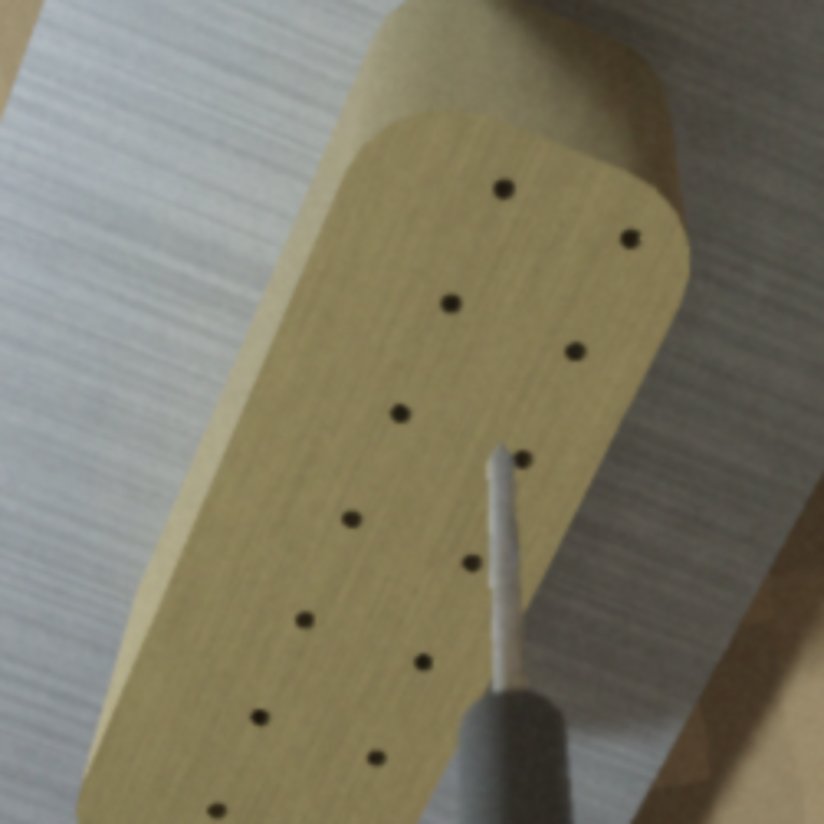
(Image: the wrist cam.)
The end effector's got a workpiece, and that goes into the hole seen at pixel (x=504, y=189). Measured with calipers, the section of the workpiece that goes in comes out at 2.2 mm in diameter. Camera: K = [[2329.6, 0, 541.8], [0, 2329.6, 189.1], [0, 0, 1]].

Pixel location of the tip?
(500, 443)

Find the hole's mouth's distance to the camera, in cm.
25.7 cm

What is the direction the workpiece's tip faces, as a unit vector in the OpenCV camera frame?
[-0.04, -0.40, 0.92]

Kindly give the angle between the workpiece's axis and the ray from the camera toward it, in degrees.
30°

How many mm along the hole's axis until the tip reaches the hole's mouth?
66.6 mm

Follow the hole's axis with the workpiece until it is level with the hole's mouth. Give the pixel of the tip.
(510, 140)

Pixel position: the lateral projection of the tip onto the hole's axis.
(492, 503)

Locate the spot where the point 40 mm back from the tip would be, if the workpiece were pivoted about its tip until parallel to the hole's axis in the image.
(490, 738)

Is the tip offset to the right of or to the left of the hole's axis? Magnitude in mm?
Right, 0.5 mm

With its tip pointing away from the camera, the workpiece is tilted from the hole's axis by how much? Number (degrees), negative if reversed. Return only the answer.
0

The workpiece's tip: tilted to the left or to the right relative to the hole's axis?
Left

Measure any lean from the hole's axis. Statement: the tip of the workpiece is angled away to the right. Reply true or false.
false

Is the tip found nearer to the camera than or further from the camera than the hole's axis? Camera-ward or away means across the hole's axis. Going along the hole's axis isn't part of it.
Nearer
